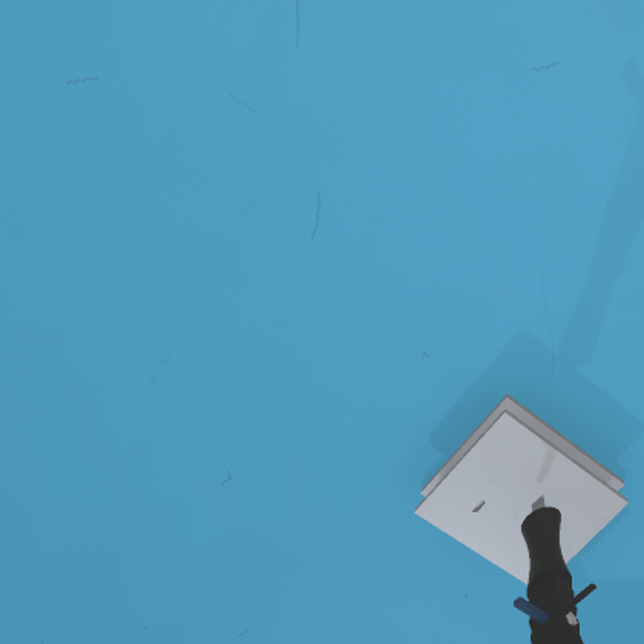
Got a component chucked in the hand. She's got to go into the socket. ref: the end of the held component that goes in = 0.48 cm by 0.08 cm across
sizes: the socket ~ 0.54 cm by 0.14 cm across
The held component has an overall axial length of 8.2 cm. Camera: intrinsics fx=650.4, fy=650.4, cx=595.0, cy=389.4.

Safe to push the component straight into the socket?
Not yet. Tilt the component's rear end 6° to the left and 4° nearer to the camera, pivoting on its tip. Turn it 5° anticlockwise, as seen from its rear end. Move the component 16.7 mm to the left and 5.8 mm further from the camera. Then push it straight in.
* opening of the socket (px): x=479, y=506
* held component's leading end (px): x=538, y=500
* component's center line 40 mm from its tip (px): x=551, y=605
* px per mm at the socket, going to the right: 3.5
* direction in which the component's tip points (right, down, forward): [-0.15, -0.47, 0.87]
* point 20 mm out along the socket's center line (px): x=472, y=549
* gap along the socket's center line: 3.3 mm
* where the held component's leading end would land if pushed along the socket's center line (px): x=538, y=493
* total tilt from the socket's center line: 7°
